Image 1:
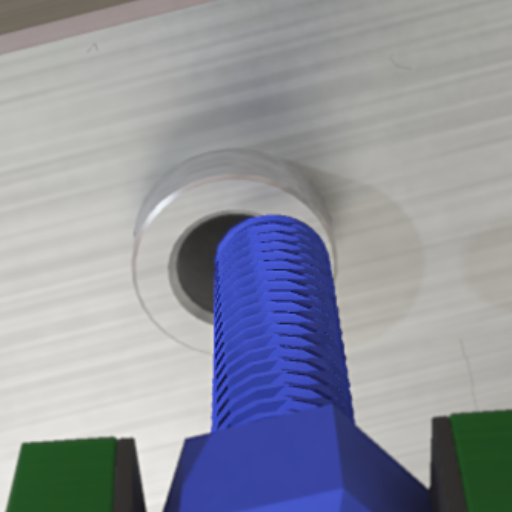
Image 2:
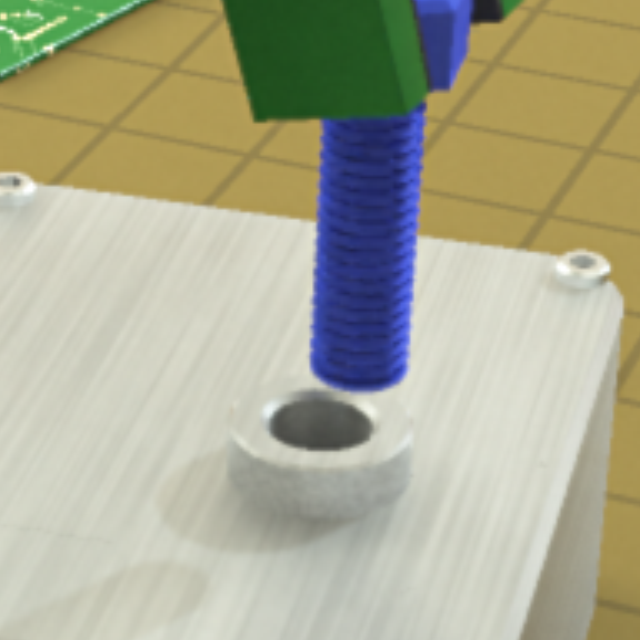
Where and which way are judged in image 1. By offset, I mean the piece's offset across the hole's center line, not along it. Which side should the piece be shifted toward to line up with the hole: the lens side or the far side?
the far side

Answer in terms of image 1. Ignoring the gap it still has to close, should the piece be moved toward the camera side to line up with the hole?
No

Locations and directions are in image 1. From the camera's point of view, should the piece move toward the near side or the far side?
Toward the far side.

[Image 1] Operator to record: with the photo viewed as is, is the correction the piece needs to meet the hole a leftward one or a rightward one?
Leftward
